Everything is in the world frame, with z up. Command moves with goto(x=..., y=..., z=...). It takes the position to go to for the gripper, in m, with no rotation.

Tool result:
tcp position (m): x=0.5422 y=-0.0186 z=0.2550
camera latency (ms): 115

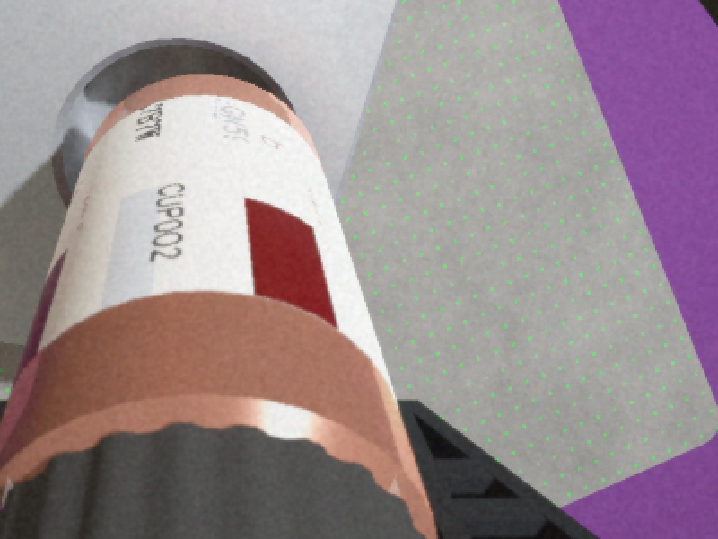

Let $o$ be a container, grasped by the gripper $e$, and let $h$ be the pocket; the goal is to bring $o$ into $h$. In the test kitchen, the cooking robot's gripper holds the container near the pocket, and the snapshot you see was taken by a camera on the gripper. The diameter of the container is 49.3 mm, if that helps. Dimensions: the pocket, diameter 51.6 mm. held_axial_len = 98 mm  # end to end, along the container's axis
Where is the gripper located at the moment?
x=0.5422 y=-0.0186 z=0.2550
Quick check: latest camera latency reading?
115 ms
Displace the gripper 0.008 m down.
goto(x=0.5422, y=-0.0186, z=0.2470)
